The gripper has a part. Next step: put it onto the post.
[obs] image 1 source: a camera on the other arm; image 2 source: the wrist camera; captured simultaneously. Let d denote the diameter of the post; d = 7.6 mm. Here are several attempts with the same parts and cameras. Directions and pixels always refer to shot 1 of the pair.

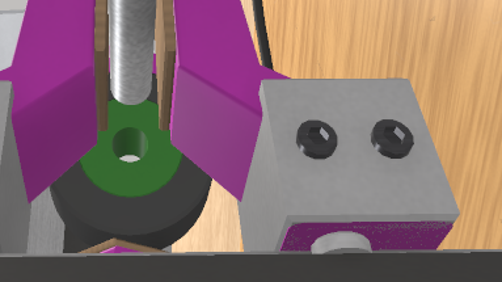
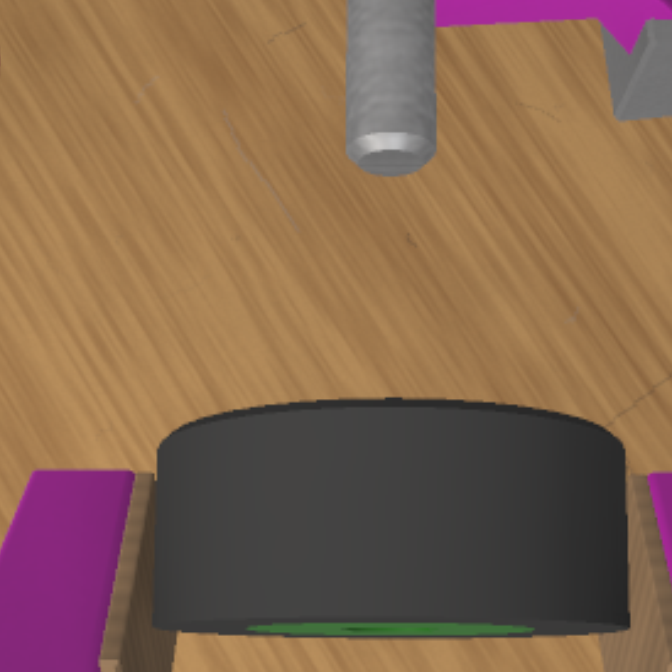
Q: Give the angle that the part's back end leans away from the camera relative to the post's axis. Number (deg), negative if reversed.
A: 0
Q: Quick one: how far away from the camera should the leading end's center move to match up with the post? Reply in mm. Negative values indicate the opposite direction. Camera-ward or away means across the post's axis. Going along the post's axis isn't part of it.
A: 0
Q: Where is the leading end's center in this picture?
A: (130, 144)
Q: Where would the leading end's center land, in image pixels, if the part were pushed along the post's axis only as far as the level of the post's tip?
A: (130, 89)

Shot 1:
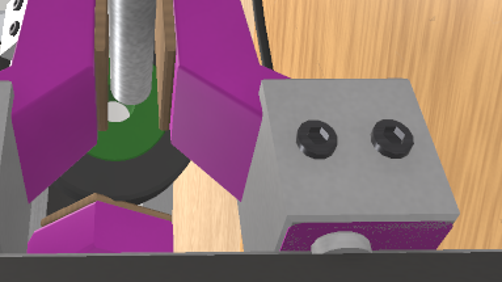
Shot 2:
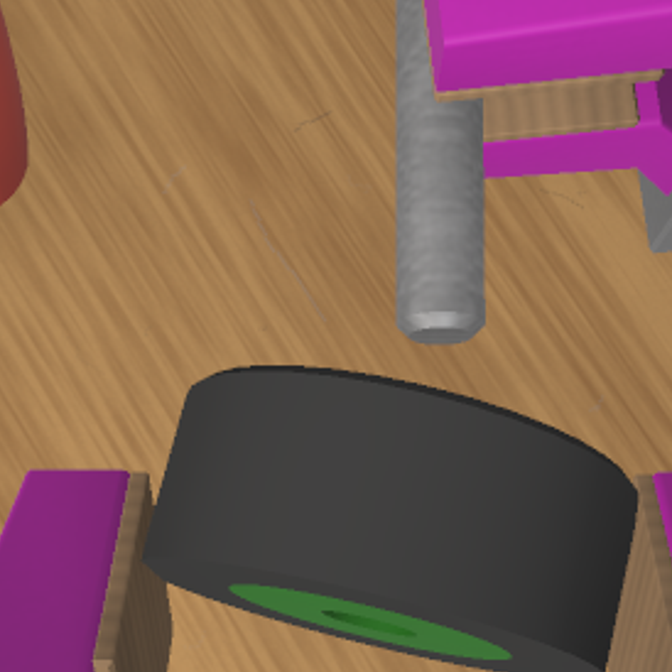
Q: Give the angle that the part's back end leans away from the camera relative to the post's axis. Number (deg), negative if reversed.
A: +13
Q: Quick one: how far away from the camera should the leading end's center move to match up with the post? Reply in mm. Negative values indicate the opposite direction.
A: -3
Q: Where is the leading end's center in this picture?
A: (115, 102)
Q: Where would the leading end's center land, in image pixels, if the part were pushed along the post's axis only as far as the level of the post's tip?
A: (115, 77)

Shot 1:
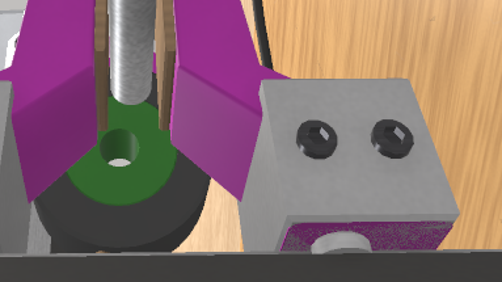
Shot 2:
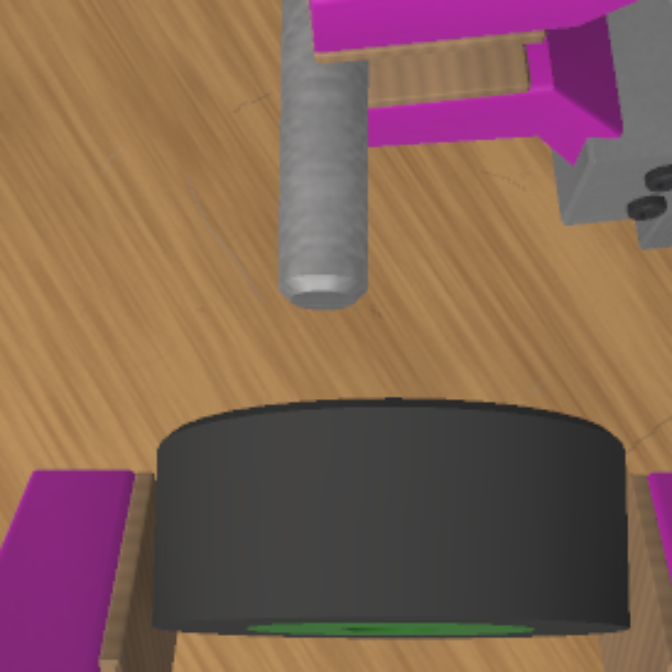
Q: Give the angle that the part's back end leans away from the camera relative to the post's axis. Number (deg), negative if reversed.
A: 0
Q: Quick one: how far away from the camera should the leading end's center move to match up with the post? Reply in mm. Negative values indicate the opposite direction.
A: +6
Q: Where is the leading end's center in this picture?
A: (119, 147)
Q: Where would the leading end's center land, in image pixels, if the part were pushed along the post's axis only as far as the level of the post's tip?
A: (119, 117)

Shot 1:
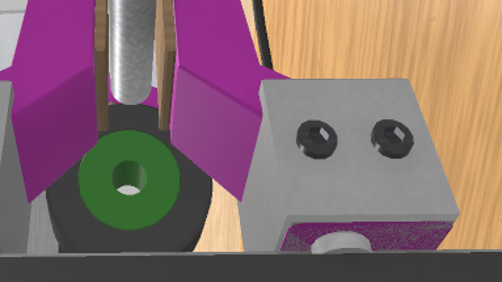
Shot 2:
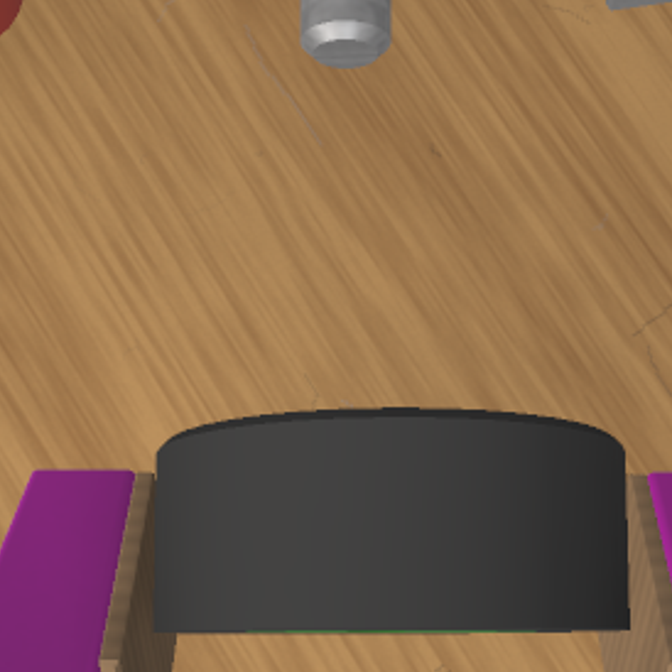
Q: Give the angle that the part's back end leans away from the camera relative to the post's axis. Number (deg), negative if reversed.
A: 0
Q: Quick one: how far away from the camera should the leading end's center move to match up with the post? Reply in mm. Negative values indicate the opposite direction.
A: +4
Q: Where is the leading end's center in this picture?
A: (129, 177)
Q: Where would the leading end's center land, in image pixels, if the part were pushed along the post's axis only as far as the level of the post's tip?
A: (130, 107)
